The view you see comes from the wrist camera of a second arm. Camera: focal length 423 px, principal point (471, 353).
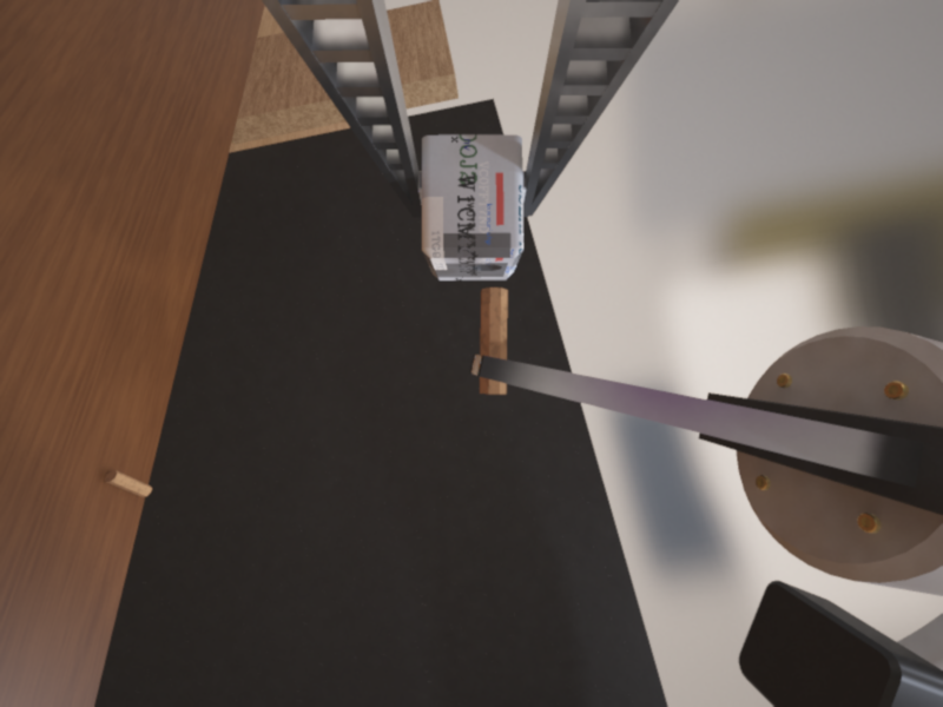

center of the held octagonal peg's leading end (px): (494, 290)
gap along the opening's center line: 6.6 mm
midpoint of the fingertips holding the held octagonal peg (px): (476, 364)
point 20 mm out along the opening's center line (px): (487, 339)
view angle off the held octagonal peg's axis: 77°
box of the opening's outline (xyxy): [472, 264, 501, 270]
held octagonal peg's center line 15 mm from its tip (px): (493, 345)
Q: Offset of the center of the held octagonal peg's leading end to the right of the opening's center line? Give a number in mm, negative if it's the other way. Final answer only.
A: 1.9
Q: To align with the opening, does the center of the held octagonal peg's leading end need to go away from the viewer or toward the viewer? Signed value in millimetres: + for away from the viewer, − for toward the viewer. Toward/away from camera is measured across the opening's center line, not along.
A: 1.3
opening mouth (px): (487, 267)
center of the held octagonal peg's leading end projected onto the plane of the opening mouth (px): (494, 266)
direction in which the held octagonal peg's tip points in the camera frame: [0.02, -1.00, 0.08]
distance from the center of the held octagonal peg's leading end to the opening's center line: 2.3 mm
